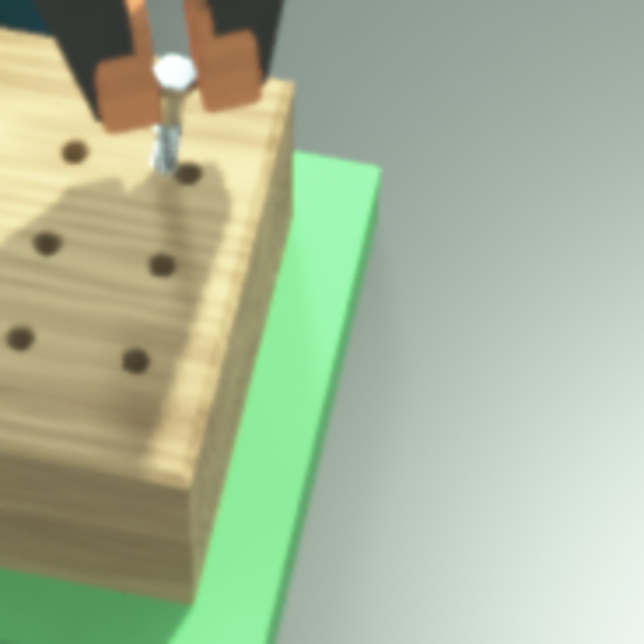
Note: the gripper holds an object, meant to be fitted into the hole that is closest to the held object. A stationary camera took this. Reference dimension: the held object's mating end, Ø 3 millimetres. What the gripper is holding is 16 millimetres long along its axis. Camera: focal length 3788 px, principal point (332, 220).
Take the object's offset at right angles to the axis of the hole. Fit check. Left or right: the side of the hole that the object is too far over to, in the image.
Left
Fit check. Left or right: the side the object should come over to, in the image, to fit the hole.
Right
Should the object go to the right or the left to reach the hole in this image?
The right
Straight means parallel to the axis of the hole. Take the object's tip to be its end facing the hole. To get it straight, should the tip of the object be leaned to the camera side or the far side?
Lean it 8.0° to the far side.
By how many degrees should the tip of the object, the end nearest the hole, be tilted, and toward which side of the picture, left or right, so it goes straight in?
6.3° to the right
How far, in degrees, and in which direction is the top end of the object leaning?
6.3° to the right
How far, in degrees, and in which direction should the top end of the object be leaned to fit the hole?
6.3° to the left
